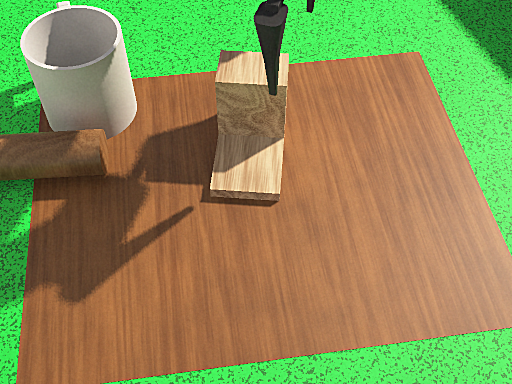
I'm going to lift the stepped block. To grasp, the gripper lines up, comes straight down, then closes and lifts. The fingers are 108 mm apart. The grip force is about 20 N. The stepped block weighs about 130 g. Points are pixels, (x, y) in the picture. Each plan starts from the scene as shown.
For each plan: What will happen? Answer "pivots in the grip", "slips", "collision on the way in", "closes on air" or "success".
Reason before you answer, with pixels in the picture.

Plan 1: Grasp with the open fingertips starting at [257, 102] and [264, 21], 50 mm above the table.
Way in: a finger hits the stepped block at [254, 82].
Answer: collision on the way in

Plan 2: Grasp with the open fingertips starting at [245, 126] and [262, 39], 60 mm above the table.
Way in: clear.
The fingers overlap it by 14 mm from their tips.
Width at the pads: 39 mm
Once gripped, the pads press on it head-on.
Weight: about 130 g
Center of mass: [252, 111], 9 mm horizontally from the middle of where it's gripped
The pads can hold that.
Answer: success
